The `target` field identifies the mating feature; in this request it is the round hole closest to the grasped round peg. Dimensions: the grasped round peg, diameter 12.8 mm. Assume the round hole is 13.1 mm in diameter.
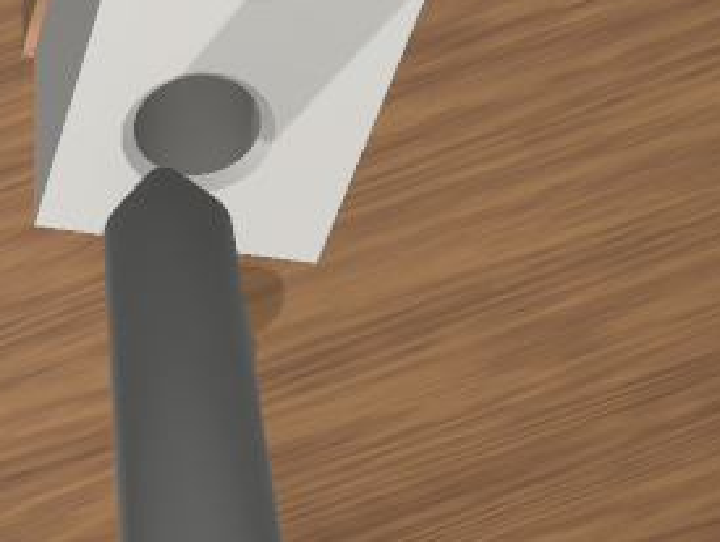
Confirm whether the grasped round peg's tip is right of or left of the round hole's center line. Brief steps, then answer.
Tip at [162, 182], round hole at [198, 134]
Gap along the axis ≈ 0.2 mm
Pushed straight in, it lands at [162, 181]
Its miss has a component of 41.2 px left
Scale that way ≈ 9.84 px/mm
Offset = 41.2 / 9.84 = 4.2 mm
=> left
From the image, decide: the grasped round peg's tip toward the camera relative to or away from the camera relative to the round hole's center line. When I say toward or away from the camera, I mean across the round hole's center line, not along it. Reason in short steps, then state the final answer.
Tip at [162, 182], round hole at [198, 134]
Gap along the axis ≈ 0.2 mm
Pushed straight in, it lands at [162, 181]
Its miss has a component of 42.1 px away from the camera
Scale that way ≈ 7.56 px/mm
Offset = 42.1 / 7.56 = 5.6 mm
=> away
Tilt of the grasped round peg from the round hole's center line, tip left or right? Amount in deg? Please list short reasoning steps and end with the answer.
Tip at [162, 182]
30 mm back along its center line: [186, 415]
If it were straight, that would be at [186, 415]
The difference has a component of 0.0 px right
At about 11.63 px/mm, that's 0.0 / 11.63 = 0.0 mm
Its back end leans asin(0.0 / 30) = 0° that way
=> 0 deg
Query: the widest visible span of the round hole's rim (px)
129 px
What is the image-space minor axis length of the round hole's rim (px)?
100 px
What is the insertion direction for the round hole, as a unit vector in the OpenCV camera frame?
[-0.13, -0.50, 0.86]
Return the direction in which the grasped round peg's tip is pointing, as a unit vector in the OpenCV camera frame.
[-0.13, -0.50, 0.86]
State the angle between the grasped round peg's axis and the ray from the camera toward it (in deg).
41 deg
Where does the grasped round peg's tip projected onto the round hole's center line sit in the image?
[198, 135]
